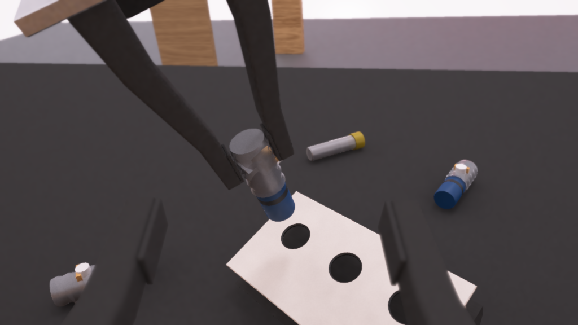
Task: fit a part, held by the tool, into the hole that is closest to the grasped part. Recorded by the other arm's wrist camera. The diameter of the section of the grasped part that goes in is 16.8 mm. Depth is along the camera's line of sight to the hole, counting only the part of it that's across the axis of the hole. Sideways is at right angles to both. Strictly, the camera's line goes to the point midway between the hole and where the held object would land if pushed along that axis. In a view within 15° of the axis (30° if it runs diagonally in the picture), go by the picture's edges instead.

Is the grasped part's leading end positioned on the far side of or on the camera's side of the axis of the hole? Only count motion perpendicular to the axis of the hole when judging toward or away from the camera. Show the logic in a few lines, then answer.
Leading end at [281, 209], hole at [295, 236]
Gap along the axis ≈ 30.5 mm
Pushed straight in, it lands at [296, 240]
Its miss has a component of 4.6 px towards the camera
Scale that way ≈ 1.31 px/mm
Offset = 4.6 / 1.31 = 3.5 mm
Final answer: Camera's side
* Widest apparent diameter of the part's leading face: 29 px
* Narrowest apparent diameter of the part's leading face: 21 px
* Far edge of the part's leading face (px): [276, 200]
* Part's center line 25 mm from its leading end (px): [266, 180]
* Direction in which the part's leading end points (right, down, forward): [0.29, 0.69, 0.67]
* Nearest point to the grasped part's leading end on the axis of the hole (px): [280, 205]
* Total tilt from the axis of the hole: 0 degrees
